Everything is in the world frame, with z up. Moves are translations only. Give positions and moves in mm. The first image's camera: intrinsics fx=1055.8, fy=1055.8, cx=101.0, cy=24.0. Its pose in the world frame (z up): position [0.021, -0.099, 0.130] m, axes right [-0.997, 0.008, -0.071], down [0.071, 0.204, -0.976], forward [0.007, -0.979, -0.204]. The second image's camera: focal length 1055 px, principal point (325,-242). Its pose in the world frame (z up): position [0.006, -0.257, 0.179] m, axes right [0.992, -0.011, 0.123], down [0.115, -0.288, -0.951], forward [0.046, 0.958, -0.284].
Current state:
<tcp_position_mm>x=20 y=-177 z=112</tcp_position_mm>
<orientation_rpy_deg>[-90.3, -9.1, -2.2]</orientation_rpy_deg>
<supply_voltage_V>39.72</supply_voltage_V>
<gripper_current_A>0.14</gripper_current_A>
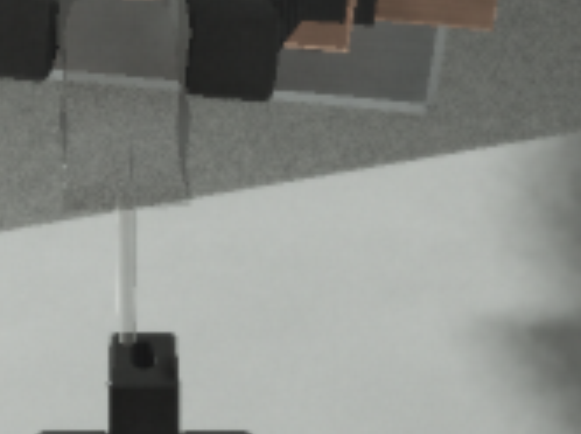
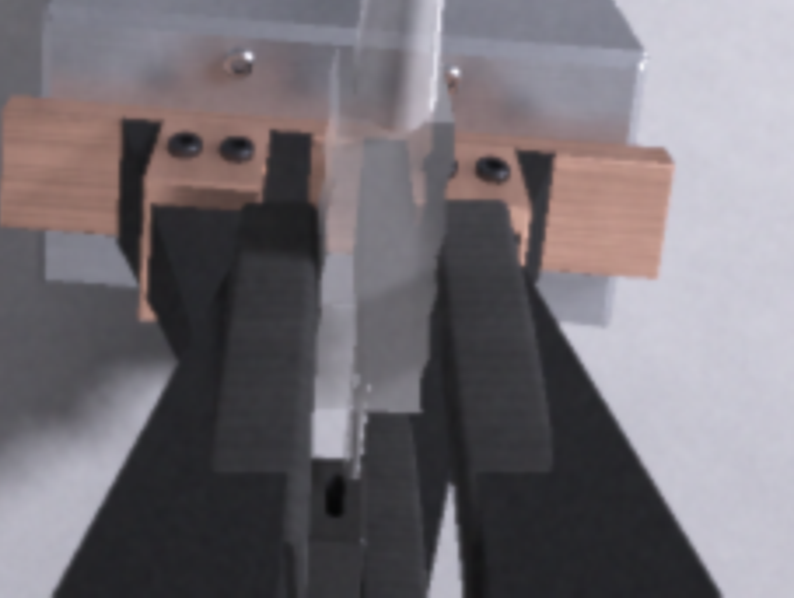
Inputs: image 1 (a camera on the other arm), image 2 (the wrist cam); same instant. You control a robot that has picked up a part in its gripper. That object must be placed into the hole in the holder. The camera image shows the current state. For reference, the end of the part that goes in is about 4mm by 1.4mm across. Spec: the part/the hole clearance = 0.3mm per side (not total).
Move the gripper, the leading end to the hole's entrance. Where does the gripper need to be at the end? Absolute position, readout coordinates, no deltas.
x=19 y=-178 z=109
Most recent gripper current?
0.14 A
